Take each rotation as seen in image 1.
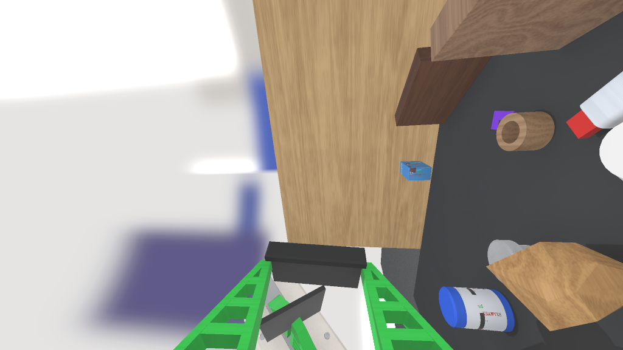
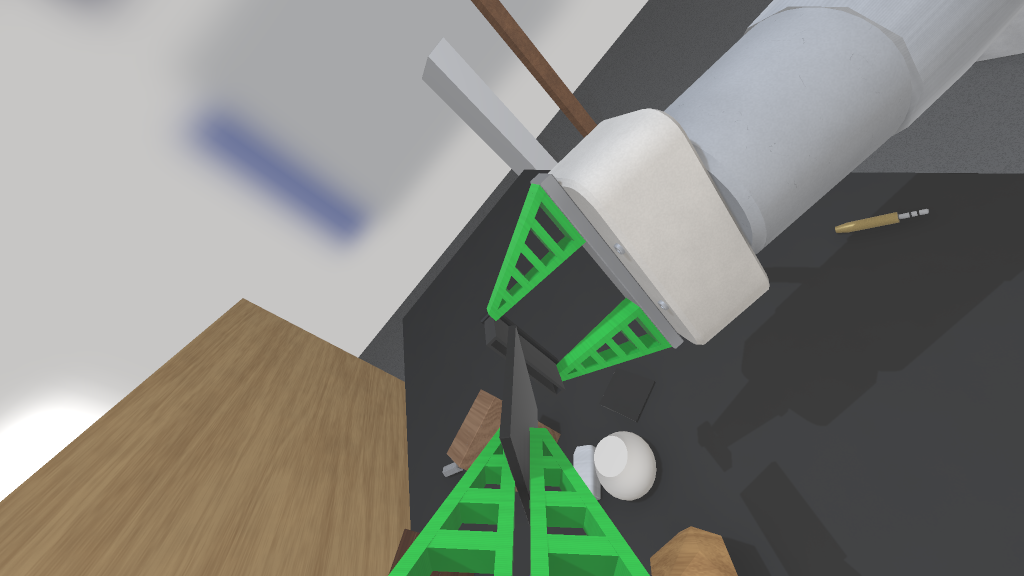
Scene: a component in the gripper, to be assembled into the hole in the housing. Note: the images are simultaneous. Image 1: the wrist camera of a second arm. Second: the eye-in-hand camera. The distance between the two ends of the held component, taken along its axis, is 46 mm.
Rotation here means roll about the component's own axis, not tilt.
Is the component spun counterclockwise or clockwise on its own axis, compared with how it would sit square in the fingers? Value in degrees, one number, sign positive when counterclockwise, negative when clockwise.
-12
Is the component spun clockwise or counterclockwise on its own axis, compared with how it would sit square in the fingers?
clockwise
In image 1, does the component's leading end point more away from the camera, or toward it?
toward
